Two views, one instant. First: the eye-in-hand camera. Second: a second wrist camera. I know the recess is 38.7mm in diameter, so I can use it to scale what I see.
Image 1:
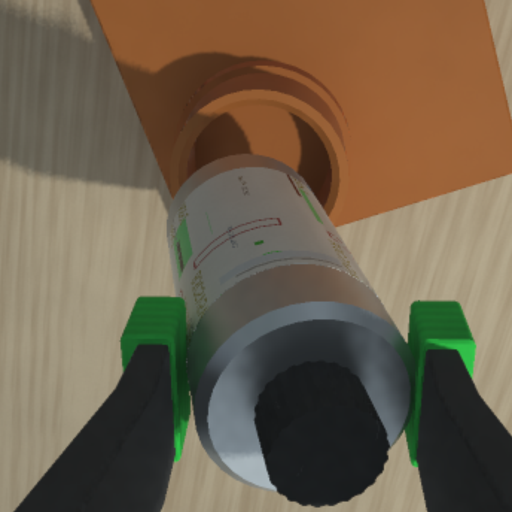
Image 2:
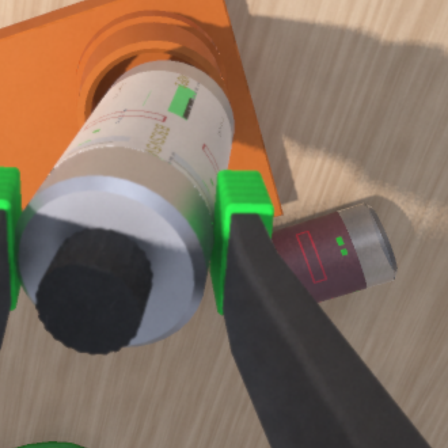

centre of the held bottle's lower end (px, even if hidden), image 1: x=242, y=224
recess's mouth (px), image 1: x=258, y=179
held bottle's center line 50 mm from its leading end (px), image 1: x=280, y=326
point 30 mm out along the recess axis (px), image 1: x=252, y=221
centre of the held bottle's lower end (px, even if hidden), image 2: x=167, y=122
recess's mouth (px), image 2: x=153, y=114
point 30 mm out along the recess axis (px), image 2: x=157, y=157
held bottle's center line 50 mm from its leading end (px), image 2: x=132, y=204
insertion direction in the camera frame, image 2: [0.04, -0.41, 0.91]
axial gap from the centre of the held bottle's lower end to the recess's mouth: 1.86 cm
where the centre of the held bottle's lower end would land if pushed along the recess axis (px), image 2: x=163, y=98
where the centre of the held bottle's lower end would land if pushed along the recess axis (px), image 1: x=247, y=198
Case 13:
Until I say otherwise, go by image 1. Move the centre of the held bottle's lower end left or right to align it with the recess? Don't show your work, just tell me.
right
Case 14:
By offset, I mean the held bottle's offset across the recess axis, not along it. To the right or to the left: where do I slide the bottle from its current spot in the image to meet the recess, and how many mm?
To the right, 2.1 mm
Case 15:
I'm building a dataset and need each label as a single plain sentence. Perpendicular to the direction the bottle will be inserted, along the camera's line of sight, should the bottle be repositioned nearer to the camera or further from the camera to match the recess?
It should be repositioned nearer to the camera.
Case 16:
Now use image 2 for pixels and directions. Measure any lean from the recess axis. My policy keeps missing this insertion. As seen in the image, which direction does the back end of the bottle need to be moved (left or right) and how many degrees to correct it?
Right, 12 degrees
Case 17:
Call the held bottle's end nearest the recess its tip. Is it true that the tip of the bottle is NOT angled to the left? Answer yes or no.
yes
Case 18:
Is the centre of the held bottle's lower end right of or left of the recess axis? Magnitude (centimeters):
right, 0.39 cm
